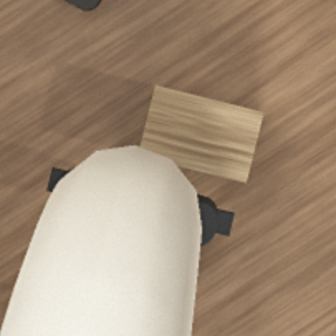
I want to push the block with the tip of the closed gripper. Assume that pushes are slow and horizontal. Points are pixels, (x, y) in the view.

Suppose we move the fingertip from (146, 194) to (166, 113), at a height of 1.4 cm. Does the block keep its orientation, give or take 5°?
No.

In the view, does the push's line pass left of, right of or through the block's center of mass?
Left of it

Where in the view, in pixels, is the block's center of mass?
(201, 133)

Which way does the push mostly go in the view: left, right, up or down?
up
